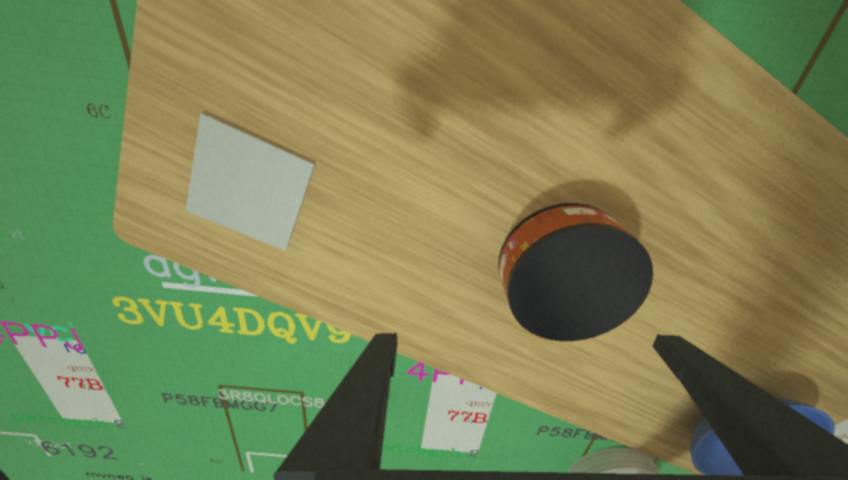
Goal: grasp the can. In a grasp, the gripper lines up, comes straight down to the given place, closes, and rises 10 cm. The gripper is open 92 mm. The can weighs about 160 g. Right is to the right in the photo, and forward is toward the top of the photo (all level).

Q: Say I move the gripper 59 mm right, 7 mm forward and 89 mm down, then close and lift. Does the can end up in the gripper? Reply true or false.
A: false
